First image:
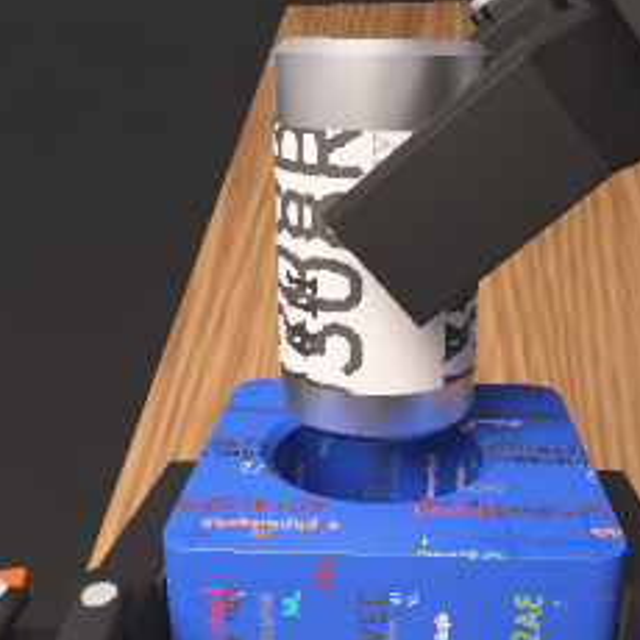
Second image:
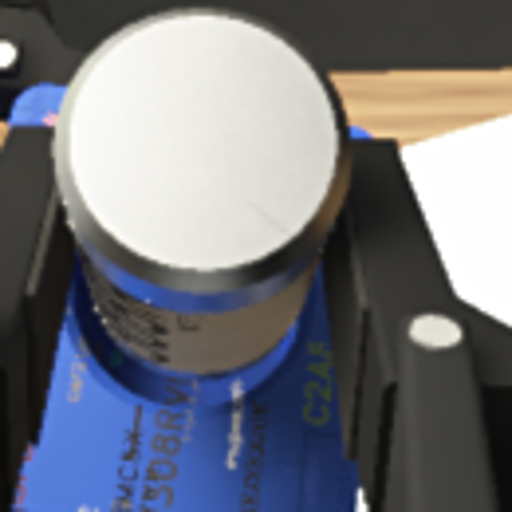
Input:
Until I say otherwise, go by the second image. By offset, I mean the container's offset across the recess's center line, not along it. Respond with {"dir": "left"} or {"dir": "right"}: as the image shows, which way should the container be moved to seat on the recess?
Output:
{"dir": "left"}
